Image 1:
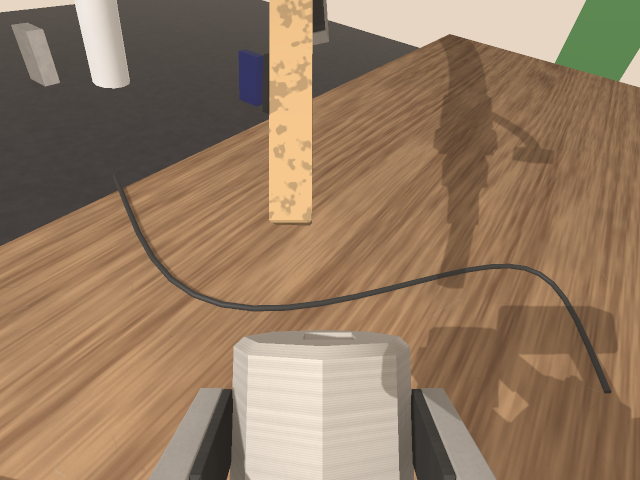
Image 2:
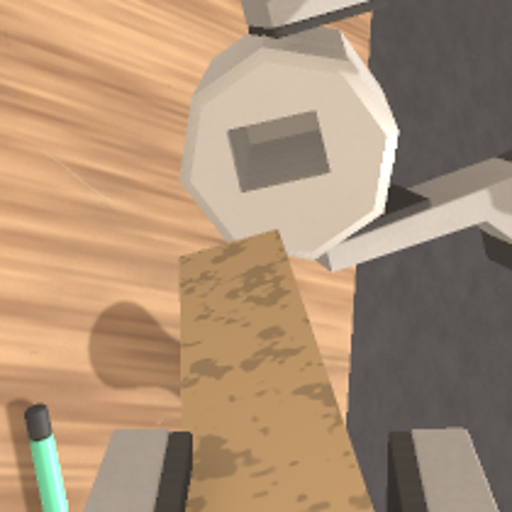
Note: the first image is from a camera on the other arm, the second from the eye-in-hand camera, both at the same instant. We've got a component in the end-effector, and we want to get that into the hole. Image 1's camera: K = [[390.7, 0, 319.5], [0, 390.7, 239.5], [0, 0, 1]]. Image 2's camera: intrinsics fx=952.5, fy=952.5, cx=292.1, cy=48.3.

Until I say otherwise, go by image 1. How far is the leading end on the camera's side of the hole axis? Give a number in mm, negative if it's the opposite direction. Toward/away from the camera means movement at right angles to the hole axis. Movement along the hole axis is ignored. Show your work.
Image 1: leading end at (292, 223), hole at (328, 335)
Image 2: leading end at (237, 273), hole at (278, 151)
Let g be the gap along the axis, d the offset away from image 1's camera, and s the offset to the right in image 1
s ≈ -9.7 mm
In image 1 it looks 30.0 mm out along the axis: 1.0 g + 0.1 d = 30.0
In image 2 it looks -4.7 mm across the axis (right is positive): -0.94 d - 0.34 s = -4.7
Solving: g = 29.1 mm, d = 8.5 mm
=> -8.5

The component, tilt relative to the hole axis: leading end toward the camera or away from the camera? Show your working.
Leading end at (292, 223)
50 mm back along its center line: (292, 43)
If it were straight, that would be at (293, 56)
The difference has a component of 14.6 px toward the camera
At about 2.19 px/mm, that's 14.6 / 2.19 = 6.7 mm
Its back end leans asin(6.7 / 50) = 8° that way, so its leading end points away from the camera
=> away

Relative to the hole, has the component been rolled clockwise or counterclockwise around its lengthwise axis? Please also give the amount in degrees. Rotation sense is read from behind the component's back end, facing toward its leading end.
1° counterclockwise

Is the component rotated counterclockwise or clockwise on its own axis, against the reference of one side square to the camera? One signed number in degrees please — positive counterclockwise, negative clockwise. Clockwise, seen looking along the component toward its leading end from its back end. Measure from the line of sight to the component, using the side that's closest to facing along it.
-3
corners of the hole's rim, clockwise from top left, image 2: (225, 130), (315, 109), (330, 172), (241, 193)
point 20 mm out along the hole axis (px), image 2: (275, 184)
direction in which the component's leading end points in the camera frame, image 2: [-0.12, -0.13, 0.98]
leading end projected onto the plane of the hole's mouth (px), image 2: (247, 211)
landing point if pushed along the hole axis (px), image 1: (290, 332)
